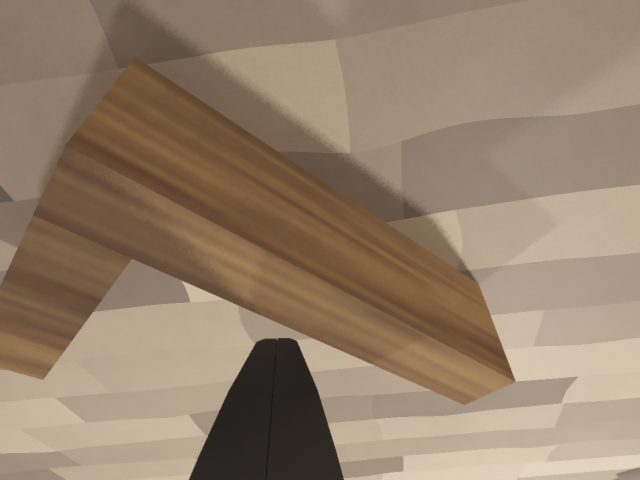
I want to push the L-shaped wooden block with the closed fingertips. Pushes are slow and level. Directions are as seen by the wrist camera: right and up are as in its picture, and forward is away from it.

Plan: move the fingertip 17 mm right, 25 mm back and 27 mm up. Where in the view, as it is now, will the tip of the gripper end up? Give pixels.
(354, 240)

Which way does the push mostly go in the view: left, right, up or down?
up

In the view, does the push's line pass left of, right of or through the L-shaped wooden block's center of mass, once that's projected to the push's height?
Right of it

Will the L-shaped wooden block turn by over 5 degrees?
Yes.

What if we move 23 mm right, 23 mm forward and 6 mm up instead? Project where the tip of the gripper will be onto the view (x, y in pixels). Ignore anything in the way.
(360, 306)

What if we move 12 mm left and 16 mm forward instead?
(242, 331)

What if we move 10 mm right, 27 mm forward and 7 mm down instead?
(316, 347)
